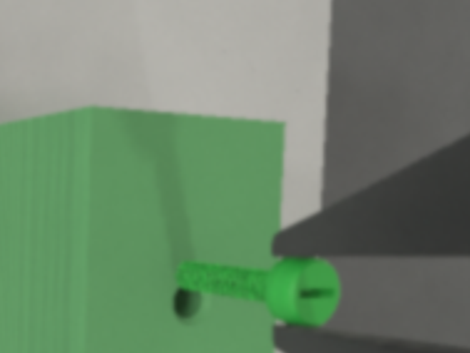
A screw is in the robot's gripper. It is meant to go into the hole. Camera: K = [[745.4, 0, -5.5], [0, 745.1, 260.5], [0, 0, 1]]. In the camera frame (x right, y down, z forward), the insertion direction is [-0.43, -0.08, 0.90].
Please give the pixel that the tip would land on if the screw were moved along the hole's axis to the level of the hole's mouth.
(186, 274)

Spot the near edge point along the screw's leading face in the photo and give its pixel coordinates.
(175, 272)

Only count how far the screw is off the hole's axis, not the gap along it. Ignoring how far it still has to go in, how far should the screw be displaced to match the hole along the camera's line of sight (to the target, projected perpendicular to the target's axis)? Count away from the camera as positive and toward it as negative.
+2.3 mm

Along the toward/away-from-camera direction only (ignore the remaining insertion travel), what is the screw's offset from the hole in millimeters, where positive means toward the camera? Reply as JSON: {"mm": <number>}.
{"mm": 2.3}

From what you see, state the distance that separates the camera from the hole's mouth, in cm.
13.1 cm

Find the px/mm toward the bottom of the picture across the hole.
5.9

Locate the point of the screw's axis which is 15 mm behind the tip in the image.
(253, 284)

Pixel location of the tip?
(186, 274)

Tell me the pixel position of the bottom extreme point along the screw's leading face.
(184, 289)

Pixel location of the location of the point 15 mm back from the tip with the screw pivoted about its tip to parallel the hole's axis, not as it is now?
(253, 284)

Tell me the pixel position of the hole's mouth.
(192, 301)

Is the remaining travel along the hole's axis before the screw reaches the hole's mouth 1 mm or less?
yes

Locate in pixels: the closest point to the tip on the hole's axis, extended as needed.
(192, 301)

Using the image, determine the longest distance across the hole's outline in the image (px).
37

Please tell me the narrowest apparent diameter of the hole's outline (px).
28

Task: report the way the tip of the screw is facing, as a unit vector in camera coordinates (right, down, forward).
[-0.43, -0.08, 0.90]
